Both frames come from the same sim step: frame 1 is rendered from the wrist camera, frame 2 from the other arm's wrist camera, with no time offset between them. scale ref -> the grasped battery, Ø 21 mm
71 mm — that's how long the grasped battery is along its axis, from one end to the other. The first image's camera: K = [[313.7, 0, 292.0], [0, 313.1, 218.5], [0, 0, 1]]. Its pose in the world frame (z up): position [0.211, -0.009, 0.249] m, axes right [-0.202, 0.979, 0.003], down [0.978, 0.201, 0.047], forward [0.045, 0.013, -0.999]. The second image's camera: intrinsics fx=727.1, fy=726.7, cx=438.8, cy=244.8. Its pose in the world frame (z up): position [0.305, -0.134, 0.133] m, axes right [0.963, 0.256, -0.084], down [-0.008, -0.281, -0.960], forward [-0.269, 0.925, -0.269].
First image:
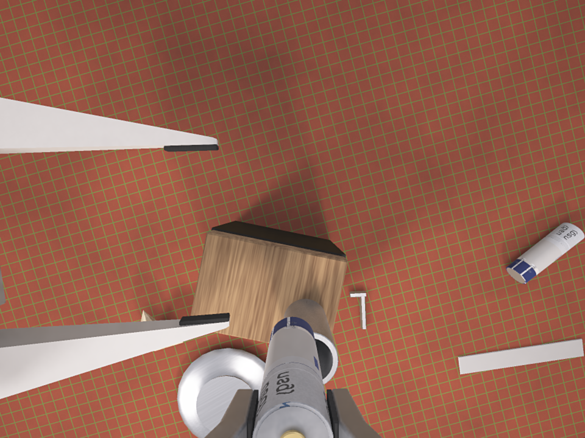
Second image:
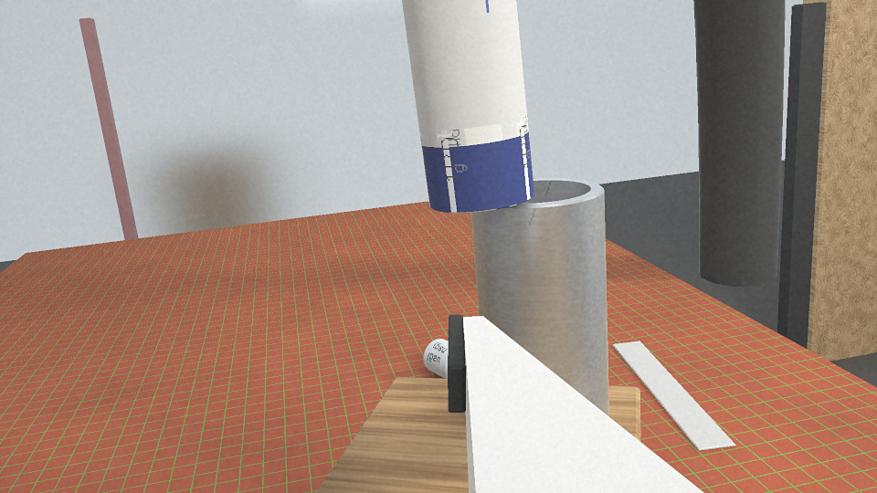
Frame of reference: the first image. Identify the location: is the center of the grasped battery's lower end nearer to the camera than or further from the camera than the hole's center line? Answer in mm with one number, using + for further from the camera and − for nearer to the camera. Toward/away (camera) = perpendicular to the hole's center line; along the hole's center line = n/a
-11.8
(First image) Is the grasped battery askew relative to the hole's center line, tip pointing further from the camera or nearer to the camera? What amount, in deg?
Further, 2.5°
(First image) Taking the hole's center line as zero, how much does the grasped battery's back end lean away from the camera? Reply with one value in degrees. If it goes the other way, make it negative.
-2.5
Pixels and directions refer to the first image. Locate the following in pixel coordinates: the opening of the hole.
(309, 360)
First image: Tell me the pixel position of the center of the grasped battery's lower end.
(292, 338)
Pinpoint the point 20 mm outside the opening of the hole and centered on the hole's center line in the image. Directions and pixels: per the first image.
(312, 384)
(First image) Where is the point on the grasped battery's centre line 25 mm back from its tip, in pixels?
(292, 362)
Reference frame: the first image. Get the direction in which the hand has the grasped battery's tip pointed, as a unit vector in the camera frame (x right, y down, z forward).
[0.00, 0.00, 1.00]
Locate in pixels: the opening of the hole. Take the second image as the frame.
(536, 190)
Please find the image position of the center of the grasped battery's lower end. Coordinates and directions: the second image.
(481, 200)
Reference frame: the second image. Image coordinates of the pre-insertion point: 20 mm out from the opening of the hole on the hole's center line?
(531, 94)
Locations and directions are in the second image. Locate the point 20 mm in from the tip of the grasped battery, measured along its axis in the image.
(470, 99)
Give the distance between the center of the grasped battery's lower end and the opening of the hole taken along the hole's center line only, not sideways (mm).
0.6 mm
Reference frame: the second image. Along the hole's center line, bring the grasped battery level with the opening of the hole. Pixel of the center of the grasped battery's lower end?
(482, 203)
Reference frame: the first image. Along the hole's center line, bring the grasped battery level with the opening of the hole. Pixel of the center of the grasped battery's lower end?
(292, 337)
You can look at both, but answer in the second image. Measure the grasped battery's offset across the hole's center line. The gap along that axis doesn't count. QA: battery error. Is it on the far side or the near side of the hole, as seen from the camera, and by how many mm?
Near side, 8.6 mm
